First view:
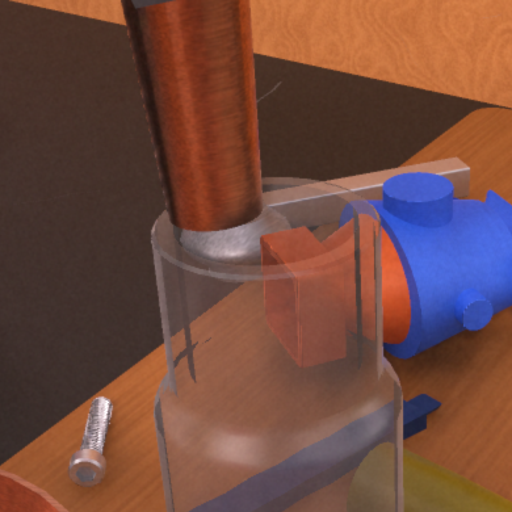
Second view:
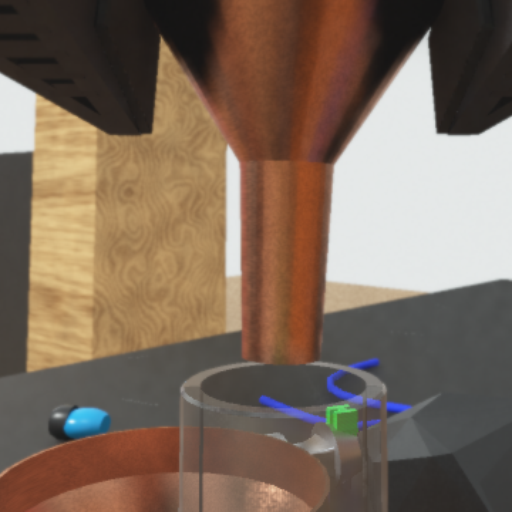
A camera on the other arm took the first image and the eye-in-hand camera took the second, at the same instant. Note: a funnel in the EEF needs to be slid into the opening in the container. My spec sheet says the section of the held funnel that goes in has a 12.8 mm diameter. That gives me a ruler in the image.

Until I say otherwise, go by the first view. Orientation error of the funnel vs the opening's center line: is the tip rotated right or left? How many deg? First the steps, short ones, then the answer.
Tip at (216, 211)
20 mm back along its center line: (190, 28)
If it were straight, that would be at (199, 29)
The difference has a component of 9.0 px left
At about 10.1 px/mm, that's 9.0 / 10.1 = 0.9 mm
Its top leans asin(0.9 / 20) = 3° that way, so its tip points right
So: 3° right
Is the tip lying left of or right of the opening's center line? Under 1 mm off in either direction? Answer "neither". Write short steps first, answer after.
Tip at (216, 211), opening at (266, 222)
Gap along the axis ≈ 2.0 mm
Pushed straight in, it lands at (217, 227)
Its miss has a component of 49.1 px left
Scale that way ≈ 9.2 px/mm
Offset = 49.1 / 9.2 = 5.3 mm
So: Left
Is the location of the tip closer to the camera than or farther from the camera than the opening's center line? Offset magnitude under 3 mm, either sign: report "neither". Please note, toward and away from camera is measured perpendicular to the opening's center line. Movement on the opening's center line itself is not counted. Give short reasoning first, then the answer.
The first view: tip at (216, 211), opening at (266, 222)
The second view: tip at (281, 357), opening at (283, 383)
Let g be the gap along the axis, d the offset away from the first view's camera, and s the offset to the right in the first view
s ≈ -5.3 mm
In the first view it looks 1.5 mm out along the axis: 0.9 g + 0.43 d + 0.01 s = 1.5
In the second view it looks -0.3 mm across the axis (right is positive): 1.0 d - 0.02 s = -0.3
Solving: g = 1.9 mm, d = -0.4 mm
So: neither
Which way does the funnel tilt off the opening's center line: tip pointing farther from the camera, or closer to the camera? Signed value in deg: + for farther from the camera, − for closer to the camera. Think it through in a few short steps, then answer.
Tip at (216, 211)
20 mm back along its center line: (190, 28)
If it were straight, that would be at (199, 29)
The difference has a component of 1.6 px farther from the camera
At about 3.0 px/mm, that's 1.6 / 3.0 = 0.5 mm
Its top leans asin(0.5 / 20) = 1° that way, so its tip points closer to the camera
So: -1
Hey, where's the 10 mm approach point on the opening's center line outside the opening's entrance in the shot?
(260, 136)
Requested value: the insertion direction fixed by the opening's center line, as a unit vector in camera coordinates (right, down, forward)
[0.02, 0.86, 0.52]
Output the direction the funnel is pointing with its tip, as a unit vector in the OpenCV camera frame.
[0.06, 0.87, 0.50]
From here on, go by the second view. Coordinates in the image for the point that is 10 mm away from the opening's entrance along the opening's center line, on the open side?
(283, 300)
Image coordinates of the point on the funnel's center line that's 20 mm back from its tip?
(285, 202)
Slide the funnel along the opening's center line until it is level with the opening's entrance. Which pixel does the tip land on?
(281, 372)
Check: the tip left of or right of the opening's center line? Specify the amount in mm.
0.3 mm left
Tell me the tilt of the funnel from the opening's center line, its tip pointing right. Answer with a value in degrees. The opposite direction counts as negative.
-2
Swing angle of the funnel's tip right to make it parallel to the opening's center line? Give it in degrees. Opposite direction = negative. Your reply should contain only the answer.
2
